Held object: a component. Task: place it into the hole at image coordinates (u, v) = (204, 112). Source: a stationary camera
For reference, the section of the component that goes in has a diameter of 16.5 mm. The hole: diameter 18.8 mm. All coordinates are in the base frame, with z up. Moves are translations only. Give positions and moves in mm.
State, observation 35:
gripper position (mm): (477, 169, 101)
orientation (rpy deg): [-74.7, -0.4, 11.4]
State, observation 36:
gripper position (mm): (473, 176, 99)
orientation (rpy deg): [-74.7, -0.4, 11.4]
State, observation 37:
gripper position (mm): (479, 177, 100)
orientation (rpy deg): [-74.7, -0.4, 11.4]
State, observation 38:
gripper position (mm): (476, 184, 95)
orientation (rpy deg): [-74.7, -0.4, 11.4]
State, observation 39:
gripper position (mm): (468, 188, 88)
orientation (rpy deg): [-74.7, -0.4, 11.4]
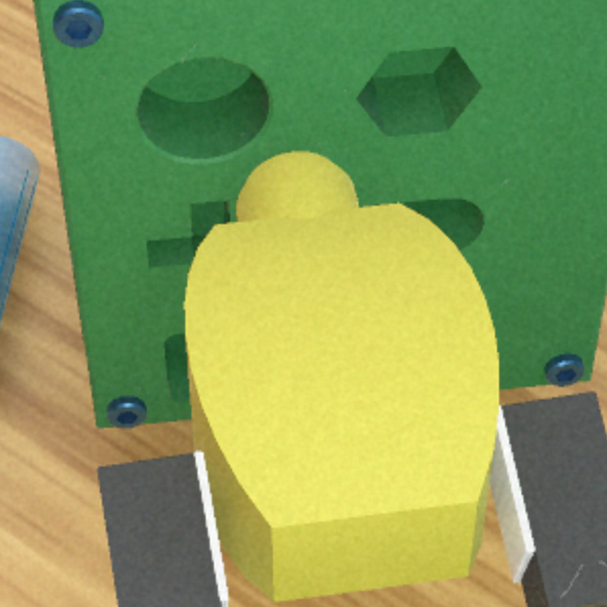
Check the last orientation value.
[-74.7, -0.4, 11.4]
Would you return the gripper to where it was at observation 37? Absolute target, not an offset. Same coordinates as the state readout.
(479, 177, 100)
